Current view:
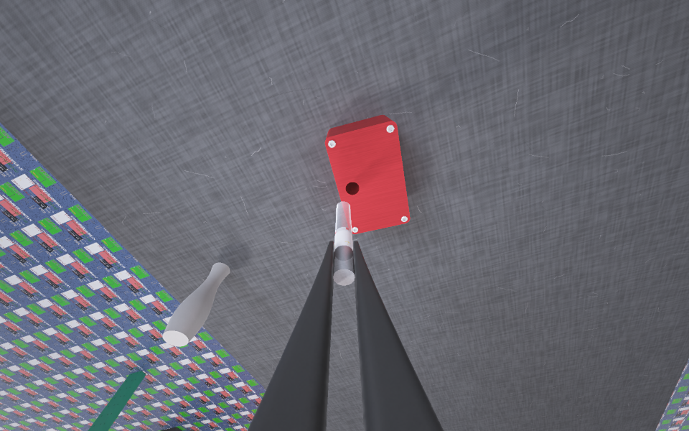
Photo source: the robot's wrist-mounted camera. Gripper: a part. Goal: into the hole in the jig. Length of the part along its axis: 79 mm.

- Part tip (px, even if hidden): [343, 207]
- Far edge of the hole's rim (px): [352, 194]
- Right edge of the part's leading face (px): [349, 206]
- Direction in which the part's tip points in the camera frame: [-0.01, -0.47, 0.88]
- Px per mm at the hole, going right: 1.2
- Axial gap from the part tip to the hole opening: 24 mm
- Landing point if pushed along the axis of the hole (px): [343, 194]
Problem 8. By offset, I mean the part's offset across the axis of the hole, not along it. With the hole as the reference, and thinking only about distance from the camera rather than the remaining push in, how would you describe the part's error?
Further from the camera than the target
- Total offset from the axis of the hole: 10 mm
